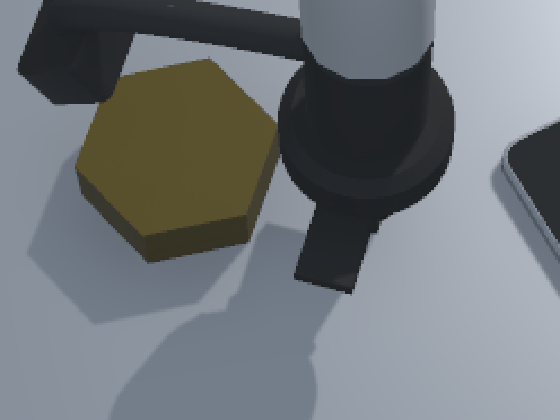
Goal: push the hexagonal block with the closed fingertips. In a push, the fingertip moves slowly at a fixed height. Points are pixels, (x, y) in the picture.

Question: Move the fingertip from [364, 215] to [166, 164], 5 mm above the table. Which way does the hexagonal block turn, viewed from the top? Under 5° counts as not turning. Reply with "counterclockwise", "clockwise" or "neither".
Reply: neither
